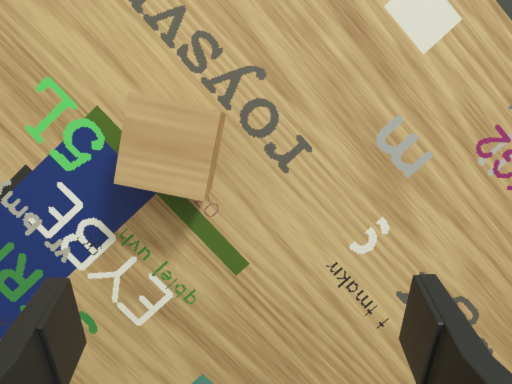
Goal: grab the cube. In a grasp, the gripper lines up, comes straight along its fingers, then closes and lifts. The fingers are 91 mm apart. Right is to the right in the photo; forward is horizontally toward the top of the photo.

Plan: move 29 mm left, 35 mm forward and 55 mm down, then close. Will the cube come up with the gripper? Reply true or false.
true
